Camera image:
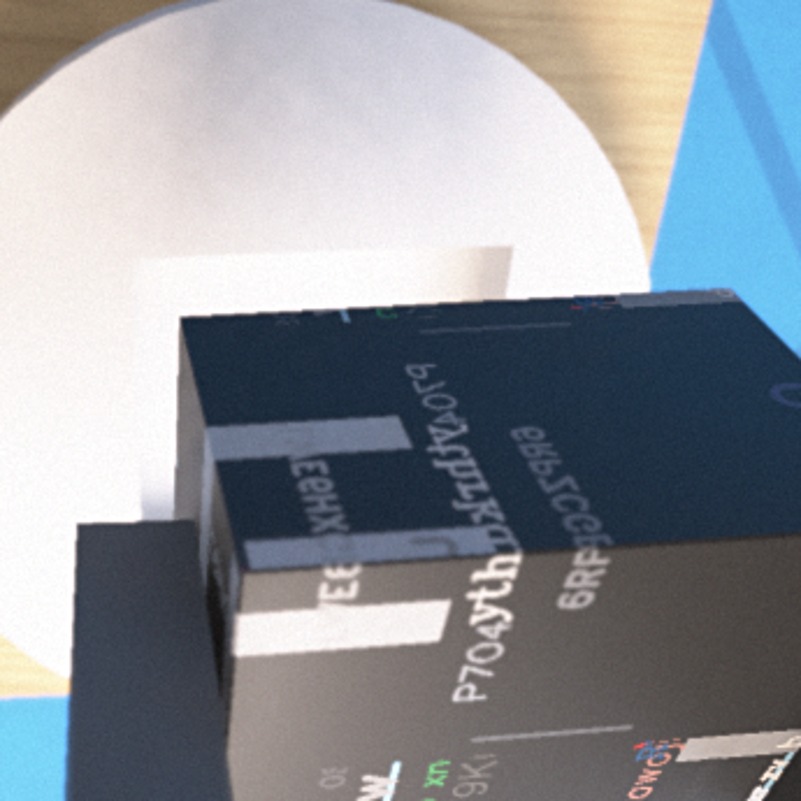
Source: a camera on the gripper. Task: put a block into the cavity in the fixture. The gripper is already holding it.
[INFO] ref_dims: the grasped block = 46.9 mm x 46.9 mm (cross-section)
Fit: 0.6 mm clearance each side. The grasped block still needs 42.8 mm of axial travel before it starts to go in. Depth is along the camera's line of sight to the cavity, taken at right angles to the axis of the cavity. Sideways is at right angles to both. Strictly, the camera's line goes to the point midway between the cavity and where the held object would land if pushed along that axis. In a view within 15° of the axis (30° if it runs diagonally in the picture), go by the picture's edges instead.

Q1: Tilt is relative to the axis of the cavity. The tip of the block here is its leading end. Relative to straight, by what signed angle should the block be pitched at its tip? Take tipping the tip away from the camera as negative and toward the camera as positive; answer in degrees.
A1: -12.2°
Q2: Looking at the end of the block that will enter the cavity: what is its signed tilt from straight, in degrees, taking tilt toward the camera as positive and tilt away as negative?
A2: 12.2°
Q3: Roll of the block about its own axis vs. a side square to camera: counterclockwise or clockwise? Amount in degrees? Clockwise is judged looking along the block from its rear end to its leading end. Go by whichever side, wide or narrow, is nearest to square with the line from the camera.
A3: clockwise, 27.0°
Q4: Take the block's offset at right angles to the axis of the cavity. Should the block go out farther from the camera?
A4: Yes
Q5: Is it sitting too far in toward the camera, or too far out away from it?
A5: Too far in toward the camera
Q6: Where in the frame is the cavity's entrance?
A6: (311, 431)
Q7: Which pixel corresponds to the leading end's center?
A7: (407, 518)
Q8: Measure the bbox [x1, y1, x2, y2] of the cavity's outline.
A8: [130, 244, 515, 587]
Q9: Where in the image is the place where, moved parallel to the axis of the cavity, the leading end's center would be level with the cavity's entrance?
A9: (331, 366)
